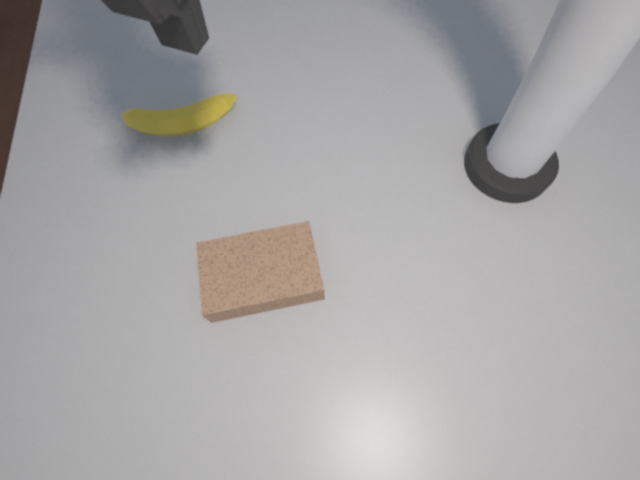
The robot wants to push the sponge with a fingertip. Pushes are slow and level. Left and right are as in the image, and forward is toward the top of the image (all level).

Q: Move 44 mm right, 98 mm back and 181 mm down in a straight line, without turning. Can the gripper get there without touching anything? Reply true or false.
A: false
